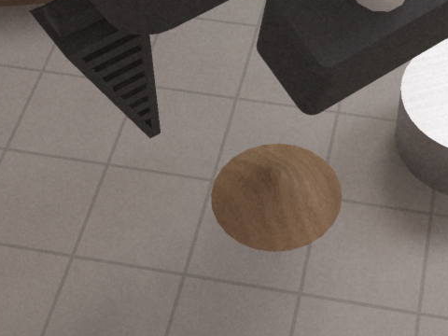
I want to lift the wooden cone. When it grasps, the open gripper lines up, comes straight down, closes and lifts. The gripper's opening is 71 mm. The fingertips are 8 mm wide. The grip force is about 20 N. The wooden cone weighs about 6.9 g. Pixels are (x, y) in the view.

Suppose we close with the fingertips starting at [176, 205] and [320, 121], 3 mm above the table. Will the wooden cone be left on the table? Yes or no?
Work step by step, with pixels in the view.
Way in: clear.
The fingers overlap it by 4 mm from their tips.
They meet a corner or a slope.
That's too steep for friction to hold.
Answer: Yes
